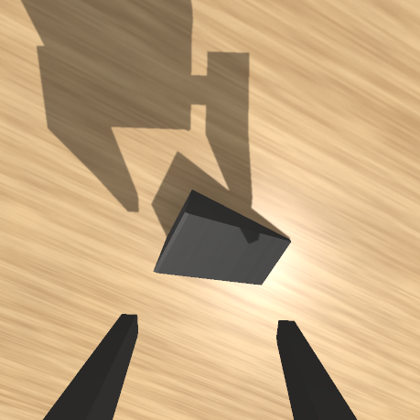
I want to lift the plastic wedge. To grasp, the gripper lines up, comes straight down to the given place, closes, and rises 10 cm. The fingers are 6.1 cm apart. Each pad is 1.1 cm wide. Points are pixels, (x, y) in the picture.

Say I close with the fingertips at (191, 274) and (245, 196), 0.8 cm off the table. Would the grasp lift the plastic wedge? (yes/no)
yes
